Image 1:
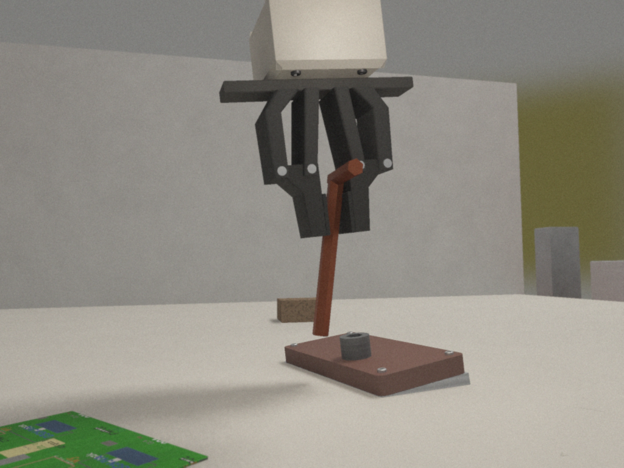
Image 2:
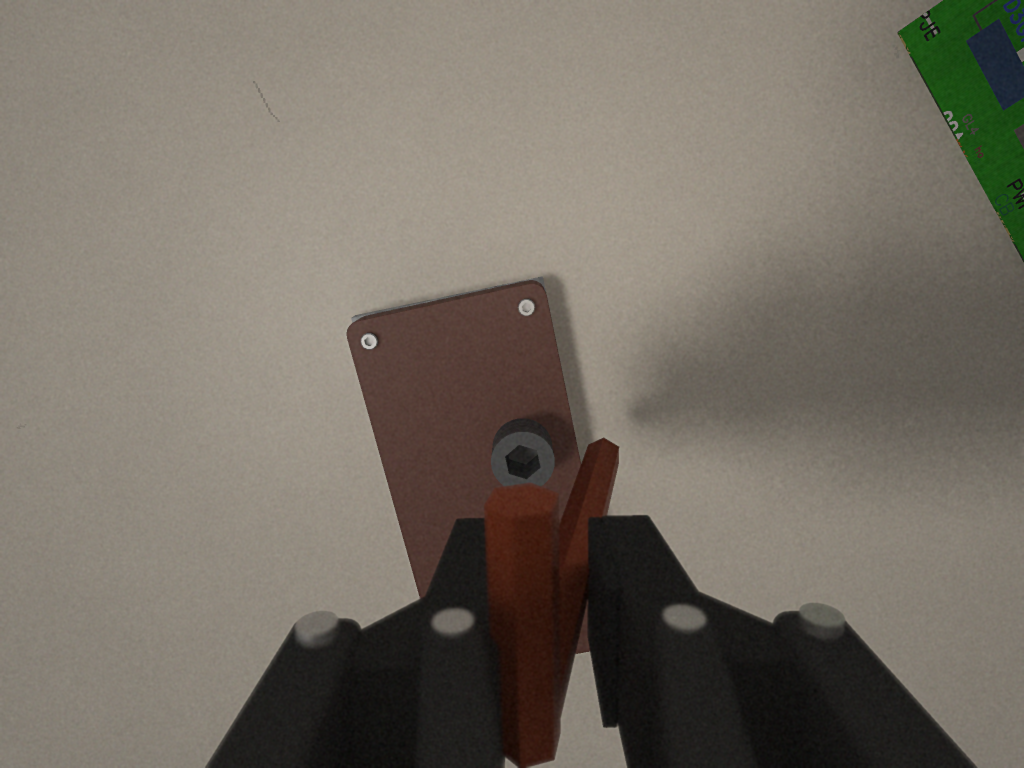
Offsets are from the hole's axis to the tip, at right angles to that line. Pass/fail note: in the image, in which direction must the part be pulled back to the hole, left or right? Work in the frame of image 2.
Left

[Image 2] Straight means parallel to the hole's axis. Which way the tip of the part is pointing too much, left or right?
It points too much to the right.

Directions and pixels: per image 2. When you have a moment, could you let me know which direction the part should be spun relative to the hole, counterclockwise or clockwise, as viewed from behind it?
Counterclockwise
